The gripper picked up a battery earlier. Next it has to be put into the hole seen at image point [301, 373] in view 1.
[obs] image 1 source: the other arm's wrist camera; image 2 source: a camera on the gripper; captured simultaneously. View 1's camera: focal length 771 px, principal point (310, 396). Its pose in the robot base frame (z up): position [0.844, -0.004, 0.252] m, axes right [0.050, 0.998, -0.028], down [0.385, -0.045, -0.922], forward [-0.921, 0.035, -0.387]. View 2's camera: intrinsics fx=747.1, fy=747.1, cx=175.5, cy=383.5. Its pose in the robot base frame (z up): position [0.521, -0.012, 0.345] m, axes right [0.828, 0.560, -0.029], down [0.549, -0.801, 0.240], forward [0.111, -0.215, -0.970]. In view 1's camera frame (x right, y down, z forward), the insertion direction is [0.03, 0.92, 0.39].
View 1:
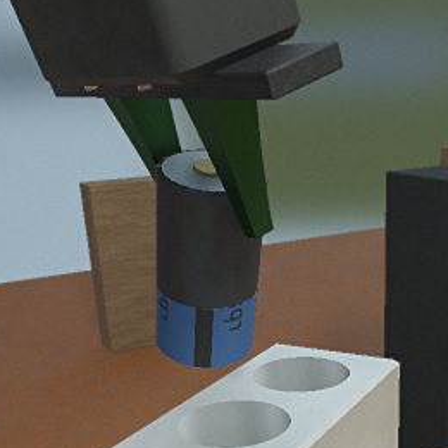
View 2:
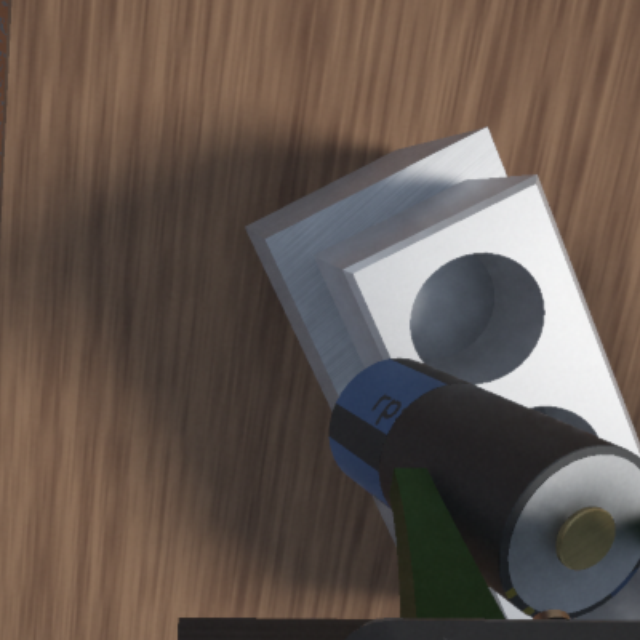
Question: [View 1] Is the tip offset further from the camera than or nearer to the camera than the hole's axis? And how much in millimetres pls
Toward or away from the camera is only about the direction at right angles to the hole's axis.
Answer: Further, 7.3 mm
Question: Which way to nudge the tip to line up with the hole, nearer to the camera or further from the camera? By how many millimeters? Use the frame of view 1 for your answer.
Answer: Nearer, 7.3 mm
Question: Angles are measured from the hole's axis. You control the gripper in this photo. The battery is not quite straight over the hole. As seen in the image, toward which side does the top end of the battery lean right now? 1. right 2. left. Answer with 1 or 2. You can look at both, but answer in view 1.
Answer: 1
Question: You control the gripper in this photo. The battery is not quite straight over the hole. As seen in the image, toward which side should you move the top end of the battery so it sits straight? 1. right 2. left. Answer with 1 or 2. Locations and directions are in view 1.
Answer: 2
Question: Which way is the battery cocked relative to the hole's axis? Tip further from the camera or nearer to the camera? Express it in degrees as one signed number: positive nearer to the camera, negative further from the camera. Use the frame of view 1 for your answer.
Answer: -16.3
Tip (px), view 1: (204, 340)
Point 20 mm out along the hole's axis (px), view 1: (299, 317)
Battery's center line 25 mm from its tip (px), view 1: (207, 276)
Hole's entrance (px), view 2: (477, 319)
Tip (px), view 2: (389, 422)
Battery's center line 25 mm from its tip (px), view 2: (452, 459)
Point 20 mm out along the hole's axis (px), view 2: (509, 333)
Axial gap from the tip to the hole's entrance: 11.6 mm
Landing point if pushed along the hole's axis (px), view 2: (378, 409)
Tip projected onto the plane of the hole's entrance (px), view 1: (207, 371)
